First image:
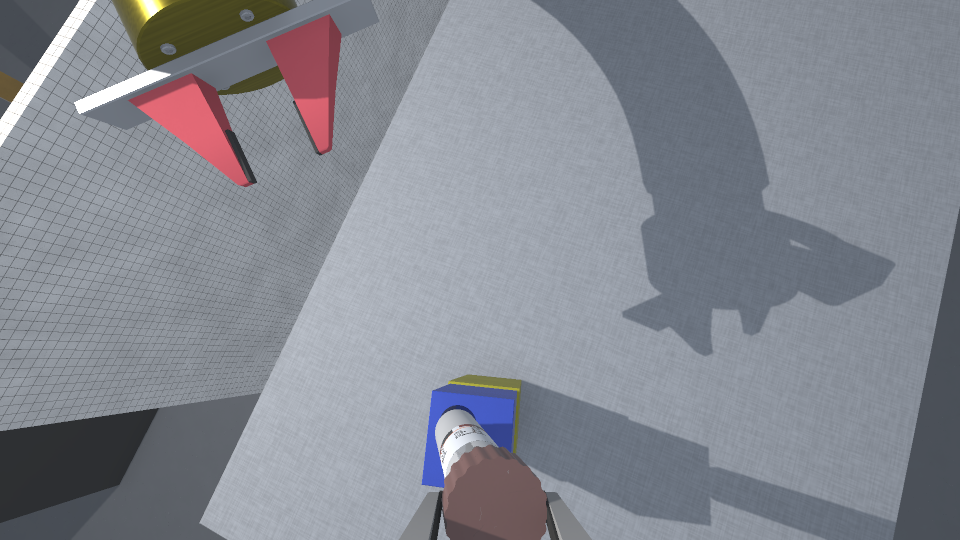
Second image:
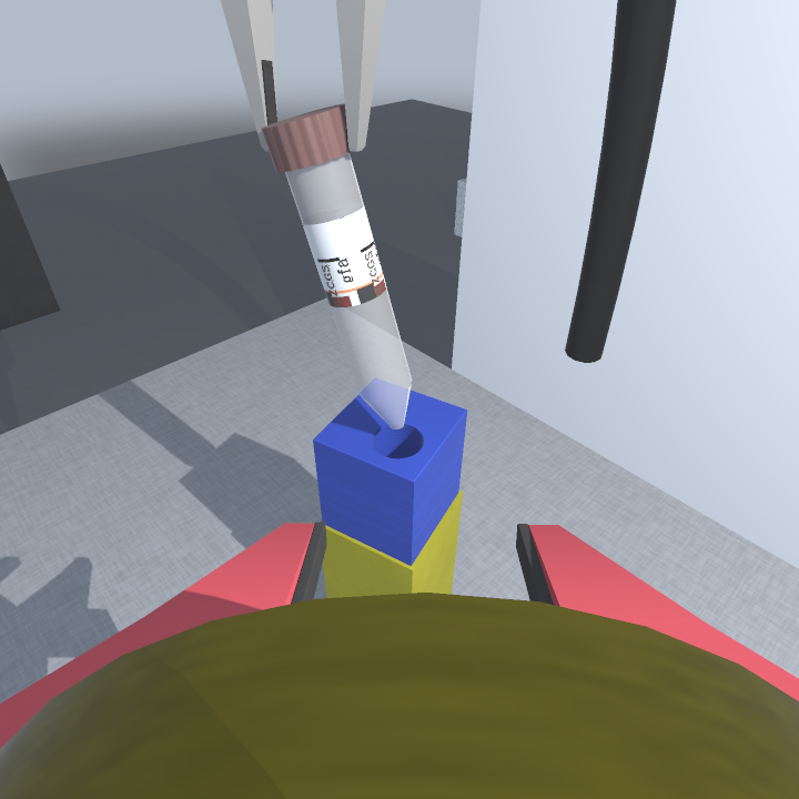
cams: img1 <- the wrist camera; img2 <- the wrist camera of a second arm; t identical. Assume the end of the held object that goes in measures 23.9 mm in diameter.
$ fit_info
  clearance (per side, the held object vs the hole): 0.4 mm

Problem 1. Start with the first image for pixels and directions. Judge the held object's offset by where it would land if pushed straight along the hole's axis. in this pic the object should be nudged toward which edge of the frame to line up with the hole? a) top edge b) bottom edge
b
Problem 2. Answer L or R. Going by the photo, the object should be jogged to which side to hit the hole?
R
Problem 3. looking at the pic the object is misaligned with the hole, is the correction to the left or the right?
to the right
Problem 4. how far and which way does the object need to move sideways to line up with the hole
1 mm right
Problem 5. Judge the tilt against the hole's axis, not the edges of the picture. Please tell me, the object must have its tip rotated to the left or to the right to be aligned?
To the right.
